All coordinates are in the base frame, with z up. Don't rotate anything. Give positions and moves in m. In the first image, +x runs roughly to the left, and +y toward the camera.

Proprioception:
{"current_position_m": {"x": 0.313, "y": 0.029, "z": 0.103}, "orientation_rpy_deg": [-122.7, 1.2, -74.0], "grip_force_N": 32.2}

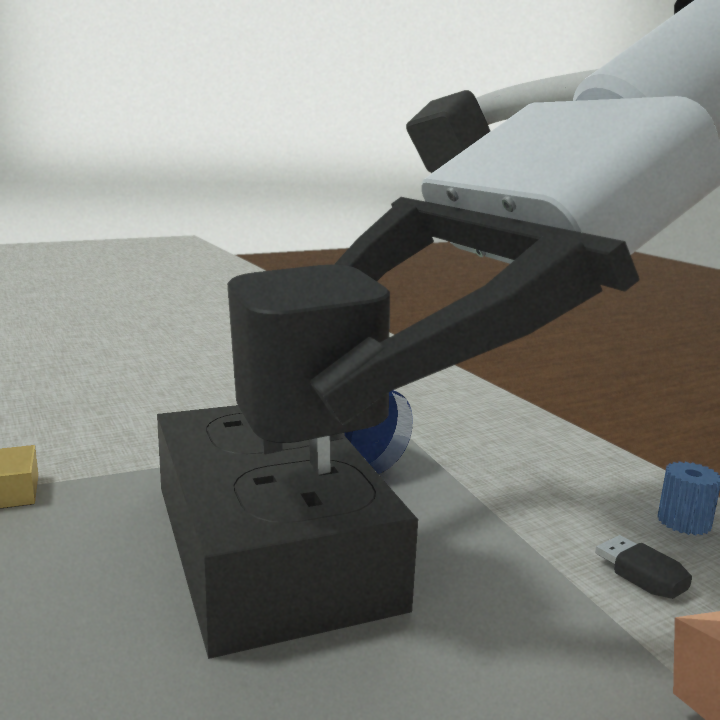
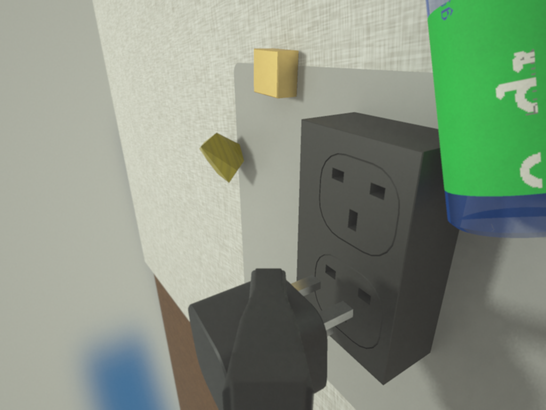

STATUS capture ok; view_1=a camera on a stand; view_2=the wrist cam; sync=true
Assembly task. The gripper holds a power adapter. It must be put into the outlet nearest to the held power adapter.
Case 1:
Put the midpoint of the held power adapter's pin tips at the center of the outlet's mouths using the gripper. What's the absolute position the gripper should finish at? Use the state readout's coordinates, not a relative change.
{"x": 0.316, "y": 0.030, "z": 0.092}
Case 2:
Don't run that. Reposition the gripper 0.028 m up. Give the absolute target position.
{"x": 0.313, "y": 0.029, "z": 0.131}
